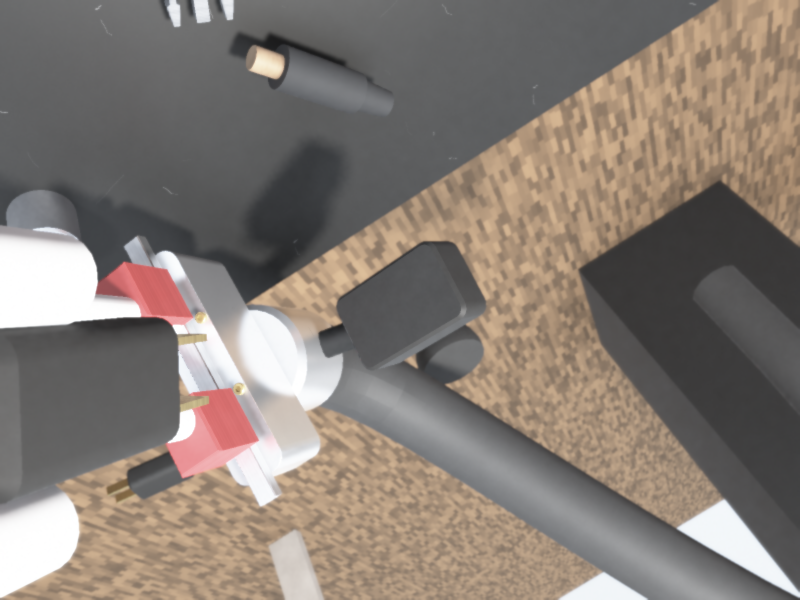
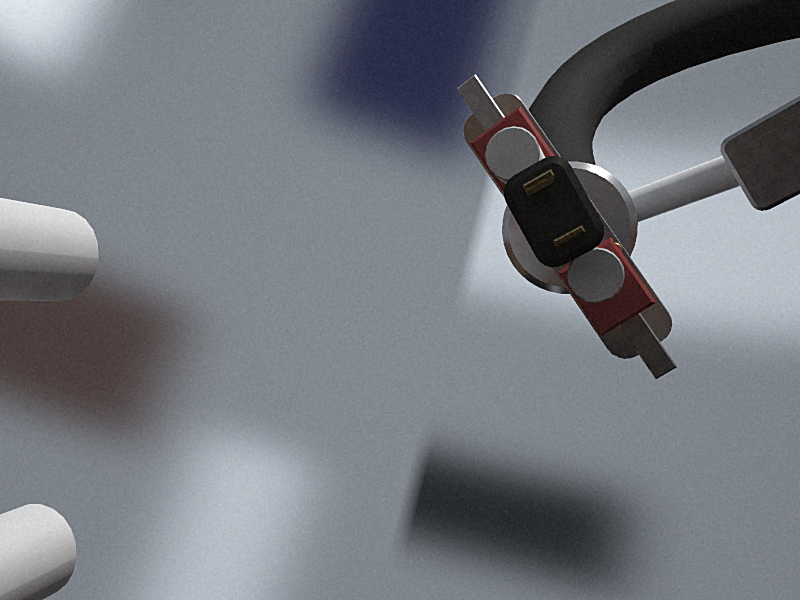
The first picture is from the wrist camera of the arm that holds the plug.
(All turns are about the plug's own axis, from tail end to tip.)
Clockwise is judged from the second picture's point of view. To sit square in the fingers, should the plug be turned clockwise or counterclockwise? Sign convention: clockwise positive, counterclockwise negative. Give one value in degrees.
-5.4

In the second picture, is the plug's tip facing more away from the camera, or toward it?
Toward

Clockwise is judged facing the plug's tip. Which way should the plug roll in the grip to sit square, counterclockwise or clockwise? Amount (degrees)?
5.4 degrees counterclockwise

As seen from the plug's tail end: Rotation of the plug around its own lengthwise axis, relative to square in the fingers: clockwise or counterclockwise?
Counterclockwise
